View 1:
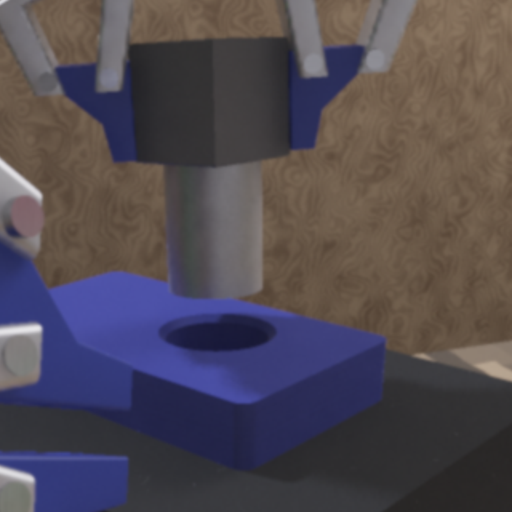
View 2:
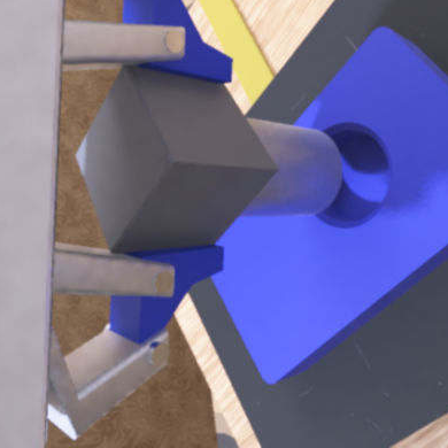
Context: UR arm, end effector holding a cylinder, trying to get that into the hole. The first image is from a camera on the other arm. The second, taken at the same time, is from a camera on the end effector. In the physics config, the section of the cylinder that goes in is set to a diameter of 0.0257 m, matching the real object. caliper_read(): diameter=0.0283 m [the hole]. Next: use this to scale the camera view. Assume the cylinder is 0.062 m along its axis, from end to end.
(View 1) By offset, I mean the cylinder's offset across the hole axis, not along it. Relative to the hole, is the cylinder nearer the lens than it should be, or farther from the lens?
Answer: Farther

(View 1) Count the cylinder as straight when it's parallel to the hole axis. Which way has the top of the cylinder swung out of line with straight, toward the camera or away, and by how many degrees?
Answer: Away from the camera, 3.2°
